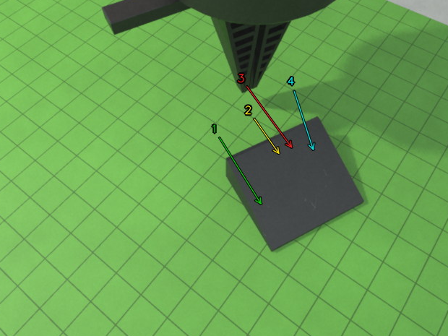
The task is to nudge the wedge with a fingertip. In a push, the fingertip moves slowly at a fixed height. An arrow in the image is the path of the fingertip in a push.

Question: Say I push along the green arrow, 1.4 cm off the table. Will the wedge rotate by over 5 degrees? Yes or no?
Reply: Yes
